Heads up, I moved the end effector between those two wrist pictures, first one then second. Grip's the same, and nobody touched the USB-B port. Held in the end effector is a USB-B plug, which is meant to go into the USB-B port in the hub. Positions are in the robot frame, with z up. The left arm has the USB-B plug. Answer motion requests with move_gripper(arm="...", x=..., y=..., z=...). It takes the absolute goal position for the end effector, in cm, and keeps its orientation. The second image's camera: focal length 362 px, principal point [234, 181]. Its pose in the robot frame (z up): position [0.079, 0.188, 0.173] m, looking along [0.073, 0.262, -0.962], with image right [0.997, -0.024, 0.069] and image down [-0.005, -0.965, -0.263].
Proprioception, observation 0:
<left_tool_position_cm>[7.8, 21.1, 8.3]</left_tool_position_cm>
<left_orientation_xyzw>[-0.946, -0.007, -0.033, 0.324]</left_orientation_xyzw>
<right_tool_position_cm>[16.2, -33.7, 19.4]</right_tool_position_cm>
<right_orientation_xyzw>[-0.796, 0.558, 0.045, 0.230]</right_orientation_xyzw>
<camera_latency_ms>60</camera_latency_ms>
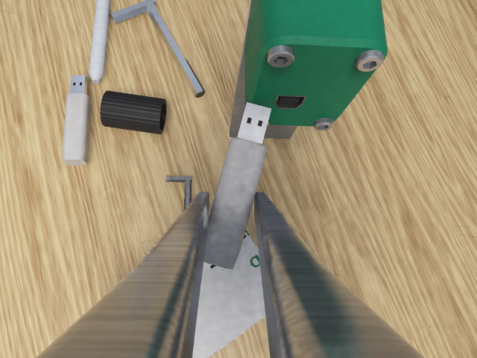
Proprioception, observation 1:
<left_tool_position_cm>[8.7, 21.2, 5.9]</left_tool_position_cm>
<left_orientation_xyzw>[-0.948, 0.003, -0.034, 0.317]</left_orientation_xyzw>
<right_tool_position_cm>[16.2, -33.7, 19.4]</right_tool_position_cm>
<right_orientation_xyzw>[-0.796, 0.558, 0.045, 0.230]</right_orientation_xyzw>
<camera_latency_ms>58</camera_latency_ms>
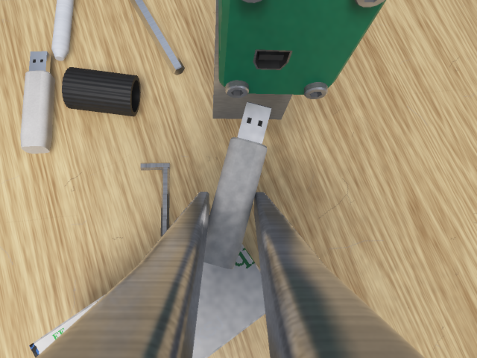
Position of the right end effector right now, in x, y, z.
[16.2, -33.7, 19.4]
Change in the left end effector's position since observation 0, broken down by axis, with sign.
[0.9, 0.1, -2.4]
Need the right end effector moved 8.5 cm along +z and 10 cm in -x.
move_gripper(arm="right", x=6.2, y=-33.7, z=27.9)
